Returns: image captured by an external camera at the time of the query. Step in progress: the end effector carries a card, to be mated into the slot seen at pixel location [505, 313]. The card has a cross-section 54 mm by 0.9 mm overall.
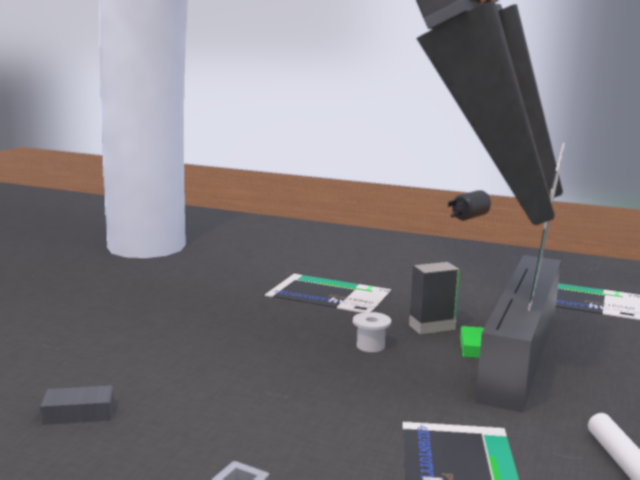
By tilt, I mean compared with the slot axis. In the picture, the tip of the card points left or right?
left
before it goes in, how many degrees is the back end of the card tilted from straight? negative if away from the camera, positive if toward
+19°
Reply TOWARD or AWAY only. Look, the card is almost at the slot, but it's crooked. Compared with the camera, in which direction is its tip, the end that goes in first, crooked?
AWAY
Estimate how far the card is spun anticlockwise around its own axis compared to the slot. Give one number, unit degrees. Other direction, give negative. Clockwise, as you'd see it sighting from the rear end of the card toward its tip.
+2
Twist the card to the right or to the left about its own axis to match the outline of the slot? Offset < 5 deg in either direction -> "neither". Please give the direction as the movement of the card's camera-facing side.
neither
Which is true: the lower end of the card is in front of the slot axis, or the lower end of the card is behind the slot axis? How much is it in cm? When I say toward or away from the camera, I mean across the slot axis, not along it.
Behind, 3.38 cm
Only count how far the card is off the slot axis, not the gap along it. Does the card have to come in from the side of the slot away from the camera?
Yes
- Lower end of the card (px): (535, 284)
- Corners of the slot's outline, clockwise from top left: (511, 298), (513, 299), (498, 329), (495, 329)
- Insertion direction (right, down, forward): [-0.02, 0.96, 0.29]
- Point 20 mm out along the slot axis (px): (508, 281)
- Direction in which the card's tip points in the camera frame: [0.02, 0.81, 0.58]
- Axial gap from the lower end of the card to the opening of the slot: 0.86 cm
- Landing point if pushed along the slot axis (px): (533, 297)
